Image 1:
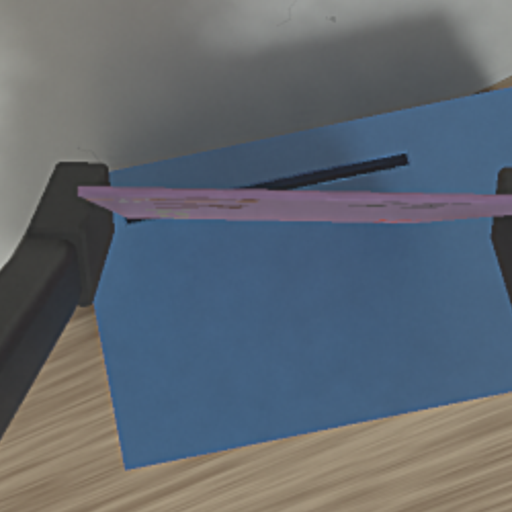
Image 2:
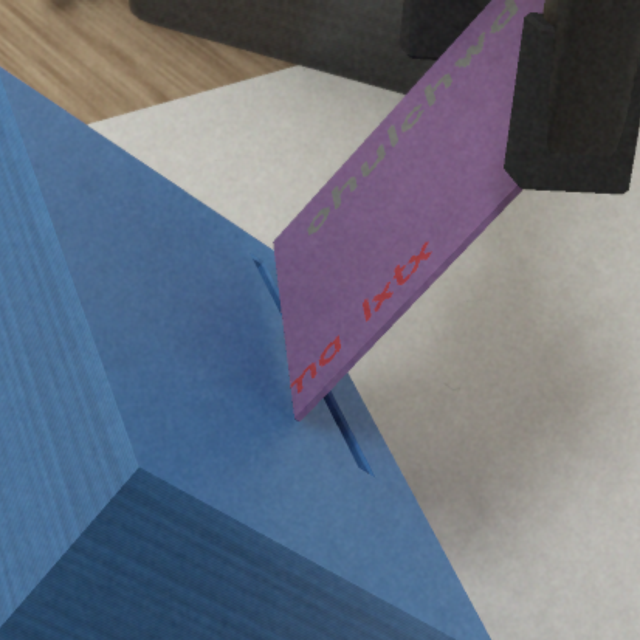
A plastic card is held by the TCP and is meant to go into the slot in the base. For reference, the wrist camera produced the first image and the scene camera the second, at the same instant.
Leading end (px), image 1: (269, 218)
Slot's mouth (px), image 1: (266, 188)
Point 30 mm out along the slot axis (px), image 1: (271, 179)
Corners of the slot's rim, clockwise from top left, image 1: (125, 211), (405, 153), (408, 164), (127, 223)
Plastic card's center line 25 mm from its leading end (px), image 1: (283, 214)
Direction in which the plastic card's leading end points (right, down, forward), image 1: [-0.01, 0.15, 0.99]
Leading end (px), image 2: (284, 324)
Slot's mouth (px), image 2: (307, 356)
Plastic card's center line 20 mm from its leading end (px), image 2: (383, 218)
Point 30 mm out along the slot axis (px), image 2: (452, 191)
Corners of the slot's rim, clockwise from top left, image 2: (251, 254), (263, 262), (372, 474), (359, 466)
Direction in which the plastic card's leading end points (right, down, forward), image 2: [-0.67, 0.66, 0.36]
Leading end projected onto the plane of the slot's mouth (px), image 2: (276, 334)
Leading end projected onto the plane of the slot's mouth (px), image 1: (269, 218)

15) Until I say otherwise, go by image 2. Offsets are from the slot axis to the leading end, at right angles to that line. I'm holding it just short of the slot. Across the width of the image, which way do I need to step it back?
To the right.

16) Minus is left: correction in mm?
5.2 mm

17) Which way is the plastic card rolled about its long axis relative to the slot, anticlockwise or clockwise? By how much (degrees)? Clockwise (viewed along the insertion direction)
12.7 degrees clockwise

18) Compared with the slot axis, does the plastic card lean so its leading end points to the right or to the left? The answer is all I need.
Left

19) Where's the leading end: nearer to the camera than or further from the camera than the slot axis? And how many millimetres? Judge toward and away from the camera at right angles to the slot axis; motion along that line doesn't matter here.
2.5 mm nearer

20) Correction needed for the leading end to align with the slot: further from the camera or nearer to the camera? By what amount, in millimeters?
2.5 mm further

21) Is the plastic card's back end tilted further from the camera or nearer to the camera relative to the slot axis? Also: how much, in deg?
3.0 degrees nearer
